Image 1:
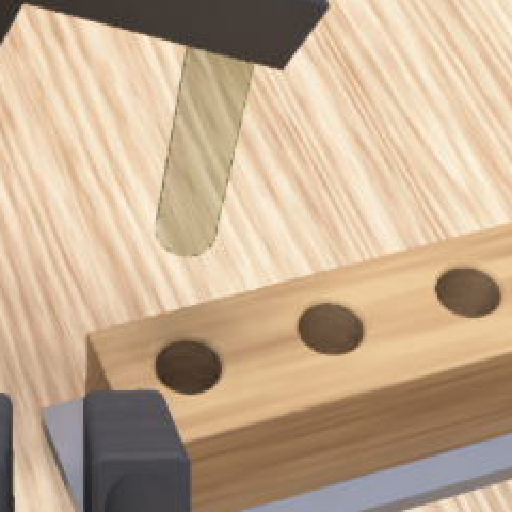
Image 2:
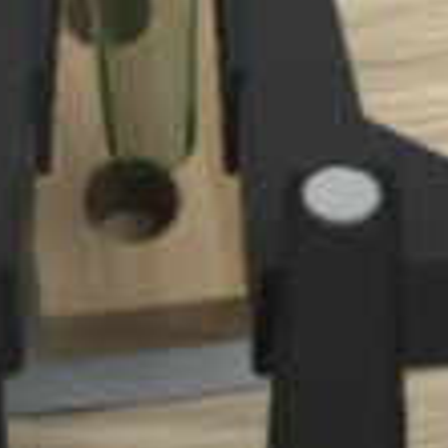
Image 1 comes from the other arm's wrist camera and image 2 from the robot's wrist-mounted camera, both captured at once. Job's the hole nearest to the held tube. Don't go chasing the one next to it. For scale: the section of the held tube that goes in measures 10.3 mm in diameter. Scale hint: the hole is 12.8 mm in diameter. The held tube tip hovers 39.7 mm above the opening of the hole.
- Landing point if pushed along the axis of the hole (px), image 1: (169, 378)

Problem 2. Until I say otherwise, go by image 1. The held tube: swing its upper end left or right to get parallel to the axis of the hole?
Left

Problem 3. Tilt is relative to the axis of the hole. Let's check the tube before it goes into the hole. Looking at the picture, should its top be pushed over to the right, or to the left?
Left
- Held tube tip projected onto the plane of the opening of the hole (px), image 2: (149, 228)
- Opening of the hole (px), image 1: (188, 365)
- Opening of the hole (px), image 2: (132, 199)
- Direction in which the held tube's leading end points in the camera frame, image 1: [-0.08, 0.56, 0.83]
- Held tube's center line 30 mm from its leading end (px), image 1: (212, 93)
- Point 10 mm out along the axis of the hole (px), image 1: (192, 332)

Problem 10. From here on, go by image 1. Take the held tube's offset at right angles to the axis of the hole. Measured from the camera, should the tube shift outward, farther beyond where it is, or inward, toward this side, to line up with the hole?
Outward

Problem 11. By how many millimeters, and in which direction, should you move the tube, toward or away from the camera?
3.5 mm away from the camera

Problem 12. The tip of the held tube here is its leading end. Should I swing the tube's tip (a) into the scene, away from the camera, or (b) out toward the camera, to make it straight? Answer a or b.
a
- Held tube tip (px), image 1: (184, 236)
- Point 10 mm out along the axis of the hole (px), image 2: (132, 177)
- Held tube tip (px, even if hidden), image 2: (151, 137)
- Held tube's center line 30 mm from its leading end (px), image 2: (144, 19)
